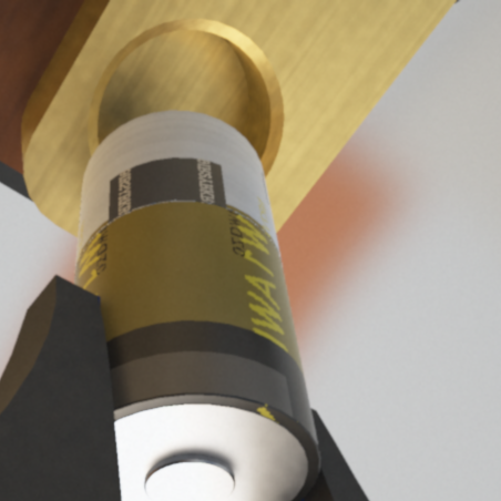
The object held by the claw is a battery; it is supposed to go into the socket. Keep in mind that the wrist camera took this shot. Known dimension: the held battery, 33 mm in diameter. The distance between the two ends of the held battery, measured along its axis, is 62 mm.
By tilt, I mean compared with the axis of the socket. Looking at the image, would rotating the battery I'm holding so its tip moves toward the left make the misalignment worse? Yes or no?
No
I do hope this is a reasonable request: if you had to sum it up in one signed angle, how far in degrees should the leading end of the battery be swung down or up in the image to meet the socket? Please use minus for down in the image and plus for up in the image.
-16°
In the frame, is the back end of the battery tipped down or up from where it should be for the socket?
down
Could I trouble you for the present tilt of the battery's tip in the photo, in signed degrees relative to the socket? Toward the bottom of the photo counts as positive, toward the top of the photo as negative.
-16°
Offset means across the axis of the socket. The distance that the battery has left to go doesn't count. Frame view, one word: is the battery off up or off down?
down
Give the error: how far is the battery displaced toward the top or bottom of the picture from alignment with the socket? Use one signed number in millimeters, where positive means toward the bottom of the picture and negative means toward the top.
+7.7 mm
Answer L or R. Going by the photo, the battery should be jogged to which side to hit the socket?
R
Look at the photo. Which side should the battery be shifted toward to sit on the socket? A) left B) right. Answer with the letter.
B
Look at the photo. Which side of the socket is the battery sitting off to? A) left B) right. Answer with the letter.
A
